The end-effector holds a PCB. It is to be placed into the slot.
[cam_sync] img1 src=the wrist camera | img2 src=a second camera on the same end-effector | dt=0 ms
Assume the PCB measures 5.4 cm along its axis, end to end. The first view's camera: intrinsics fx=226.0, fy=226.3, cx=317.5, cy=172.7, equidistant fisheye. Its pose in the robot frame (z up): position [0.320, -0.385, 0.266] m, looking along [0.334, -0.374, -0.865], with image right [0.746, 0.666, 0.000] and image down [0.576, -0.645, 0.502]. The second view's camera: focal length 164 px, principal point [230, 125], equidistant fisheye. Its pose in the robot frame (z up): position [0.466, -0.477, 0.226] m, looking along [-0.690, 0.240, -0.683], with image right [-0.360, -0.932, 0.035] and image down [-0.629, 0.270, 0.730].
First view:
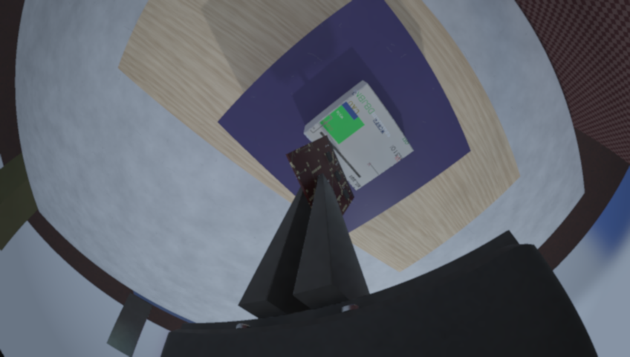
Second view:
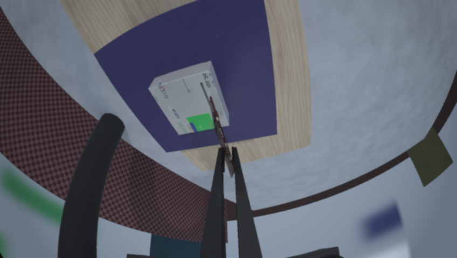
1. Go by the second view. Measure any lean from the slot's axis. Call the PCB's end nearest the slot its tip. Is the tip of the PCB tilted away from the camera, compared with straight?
No
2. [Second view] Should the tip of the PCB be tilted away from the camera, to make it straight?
Yes
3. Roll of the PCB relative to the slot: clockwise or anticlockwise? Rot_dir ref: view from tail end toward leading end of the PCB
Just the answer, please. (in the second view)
Clockwise
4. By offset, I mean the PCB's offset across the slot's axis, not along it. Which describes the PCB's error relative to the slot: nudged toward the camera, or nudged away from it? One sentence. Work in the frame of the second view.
It's nudged toward the camera.
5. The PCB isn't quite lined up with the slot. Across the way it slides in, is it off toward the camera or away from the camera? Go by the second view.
toward
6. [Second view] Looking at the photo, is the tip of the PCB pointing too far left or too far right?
It's pointing too far left.
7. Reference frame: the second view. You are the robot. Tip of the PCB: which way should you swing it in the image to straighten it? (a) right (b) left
a
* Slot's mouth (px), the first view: [341, 155]
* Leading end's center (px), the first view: [340, 166]
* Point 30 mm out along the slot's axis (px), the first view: [345, 176]
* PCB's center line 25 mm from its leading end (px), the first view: [327, 178]
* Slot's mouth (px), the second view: [210, 104]
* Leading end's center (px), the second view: [212, 112]
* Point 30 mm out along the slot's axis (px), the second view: [208, 129]
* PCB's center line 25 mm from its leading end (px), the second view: [221, 139]
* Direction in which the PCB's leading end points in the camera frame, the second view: [-0.31, -0.87, 0.38]
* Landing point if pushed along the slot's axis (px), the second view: [213, 103]
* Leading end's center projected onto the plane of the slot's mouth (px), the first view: [339, 159]
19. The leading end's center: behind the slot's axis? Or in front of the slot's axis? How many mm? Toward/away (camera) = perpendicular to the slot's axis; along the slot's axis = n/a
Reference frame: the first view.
2.3 mm behind
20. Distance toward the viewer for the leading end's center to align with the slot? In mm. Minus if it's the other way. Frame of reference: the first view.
2.3
